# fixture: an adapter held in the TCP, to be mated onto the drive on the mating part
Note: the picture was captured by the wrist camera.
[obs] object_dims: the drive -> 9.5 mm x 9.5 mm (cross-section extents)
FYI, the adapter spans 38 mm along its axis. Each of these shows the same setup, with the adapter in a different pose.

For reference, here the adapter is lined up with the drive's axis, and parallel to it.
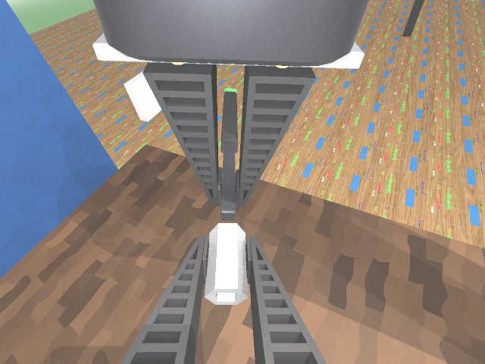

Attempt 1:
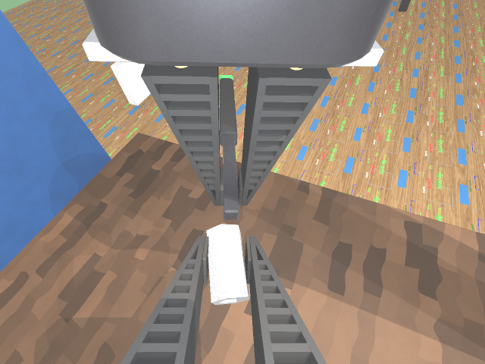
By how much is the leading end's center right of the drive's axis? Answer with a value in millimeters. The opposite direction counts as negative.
-4.6
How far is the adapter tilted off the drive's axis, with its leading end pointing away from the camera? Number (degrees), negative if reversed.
-10
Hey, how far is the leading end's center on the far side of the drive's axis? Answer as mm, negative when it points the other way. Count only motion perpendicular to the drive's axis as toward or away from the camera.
+0.4
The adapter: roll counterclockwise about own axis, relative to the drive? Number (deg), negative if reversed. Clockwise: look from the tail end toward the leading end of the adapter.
-20
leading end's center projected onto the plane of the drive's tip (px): [223, 216]
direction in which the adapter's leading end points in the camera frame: [-0.13, -0.83, 0.55]
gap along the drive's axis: 9.8 mm

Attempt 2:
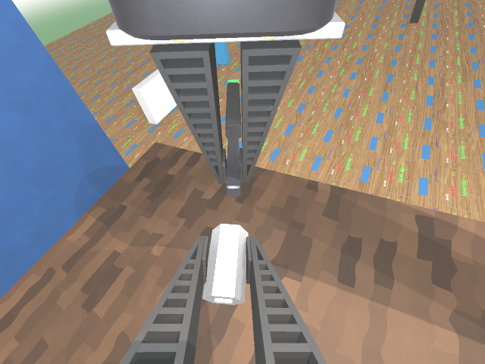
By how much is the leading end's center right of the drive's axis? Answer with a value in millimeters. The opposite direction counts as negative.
-1.9
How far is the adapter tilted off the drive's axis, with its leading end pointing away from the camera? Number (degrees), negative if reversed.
-11
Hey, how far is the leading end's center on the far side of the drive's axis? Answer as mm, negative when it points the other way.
+1.2
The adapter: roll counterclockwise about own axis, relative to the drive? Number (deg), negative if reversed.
-4
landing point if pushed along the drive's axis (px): [230, 193]
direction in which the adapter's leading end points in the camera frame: [0.08, -0.80, 0.59]
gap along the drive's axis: 30.9 mm

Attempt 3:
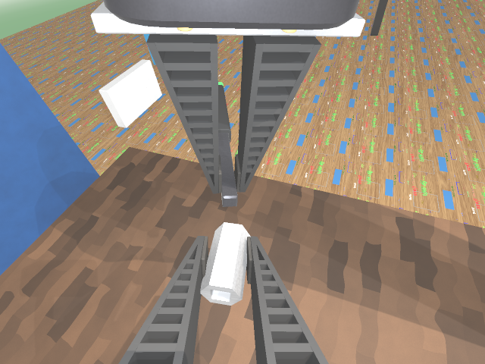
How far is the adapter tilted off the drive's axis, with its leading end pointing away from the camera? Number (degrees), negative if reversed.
+2
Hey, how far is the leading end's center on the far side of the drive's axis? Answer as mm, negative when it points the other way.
+8.9
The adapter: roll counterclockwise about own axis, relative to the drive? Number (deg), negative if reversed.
0
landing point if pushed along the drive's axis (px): [230, 212]
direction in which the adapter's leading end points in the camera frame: [0.15, -0.65, 0.75]
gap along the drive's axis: 16.4 mm

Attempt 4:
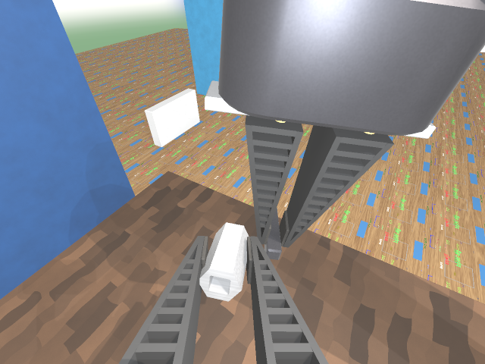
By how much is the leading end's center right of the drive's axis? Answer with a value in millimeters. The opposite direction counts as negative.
-25.0
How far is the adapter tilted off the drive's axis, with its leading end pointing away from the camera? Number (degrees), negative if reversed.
+11
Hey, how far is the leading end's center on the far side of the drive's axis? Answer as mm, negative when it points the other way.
-20.1
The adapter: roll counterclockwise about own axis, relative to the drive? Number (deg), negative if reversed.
+1
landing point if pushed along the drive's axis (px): [233, 233]
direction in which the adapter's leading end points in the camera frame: [0.16, -0.40, 0.90]
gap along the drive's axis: 2.3 mm
